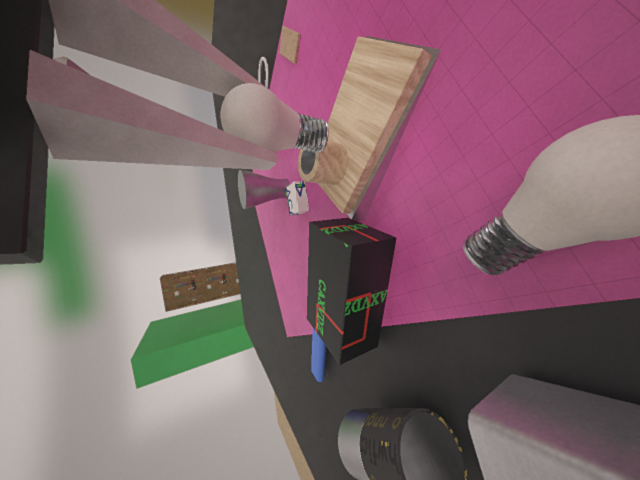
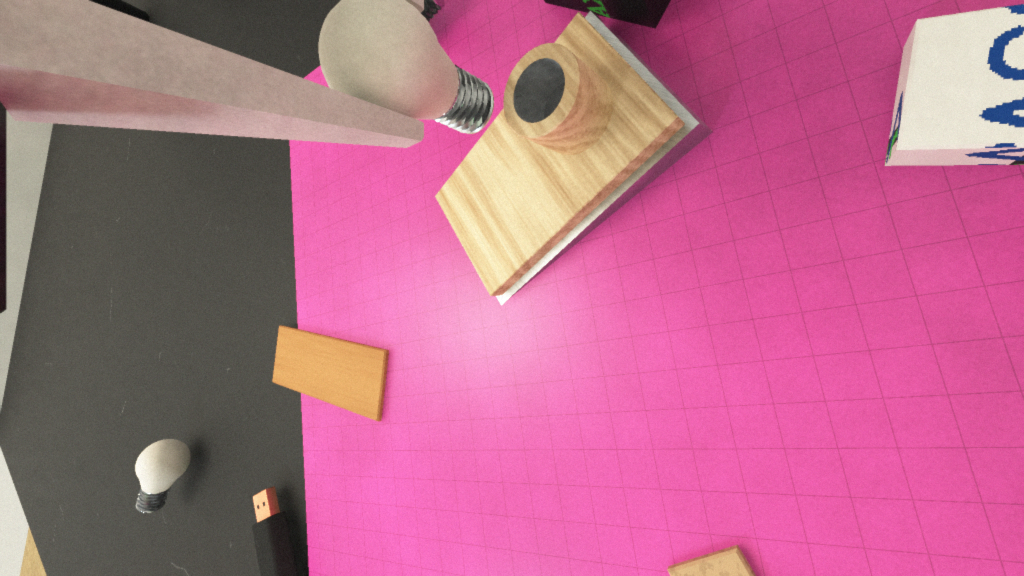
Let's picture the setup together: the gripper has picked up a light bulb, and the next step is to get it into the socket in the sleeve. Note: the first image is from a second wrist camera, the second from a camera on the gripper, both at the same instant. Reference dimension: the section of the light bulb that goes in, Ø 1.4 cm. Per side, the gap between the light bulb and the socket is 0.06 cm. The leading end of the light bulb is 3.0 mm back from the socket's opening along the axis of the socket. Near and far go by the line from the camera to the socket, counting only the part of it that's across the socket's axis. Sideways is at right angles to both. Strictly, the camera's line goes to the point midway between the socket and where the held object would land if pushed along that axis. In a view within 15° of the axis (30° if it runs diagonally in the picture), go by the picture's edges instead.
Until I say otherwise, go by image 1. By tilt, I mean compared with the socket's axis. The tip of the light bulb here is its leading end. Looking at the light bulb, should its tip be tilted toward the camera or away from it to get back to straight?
away

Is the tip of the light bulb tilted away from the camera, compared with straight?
No

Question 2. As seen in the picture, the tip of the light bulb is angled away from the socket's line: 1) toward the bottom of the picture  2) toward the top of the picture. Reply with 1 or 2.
2

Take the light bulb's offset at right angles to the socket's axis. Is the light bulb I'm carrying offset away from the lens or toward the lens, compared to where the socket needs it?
It's offset toward the lens.

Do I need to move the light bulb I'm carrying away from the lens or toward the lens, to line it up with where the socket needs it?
I need to move it away from the lens.

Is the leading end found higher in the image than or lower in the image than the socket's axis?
Higher

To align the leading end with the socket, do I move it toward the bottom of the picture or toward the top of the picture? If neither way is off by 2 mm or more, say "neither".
Down
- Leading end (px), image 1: (321, 137)
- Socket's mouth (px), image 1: (307, 159)
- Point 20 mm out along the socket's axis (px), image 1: (271, 152)
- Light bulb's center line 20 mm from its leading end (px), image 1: (278, 127)
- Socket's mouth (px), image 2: (537, 90)
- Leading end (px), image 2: (474, 108)
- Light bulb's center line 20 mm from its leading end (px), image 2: (417, 79)
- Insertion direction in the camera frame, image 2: [0.62, 0.00, 0.79]
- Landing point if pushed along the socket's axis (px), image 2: (482, 112)
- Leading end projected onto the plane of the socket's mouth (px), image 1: (326, 138)
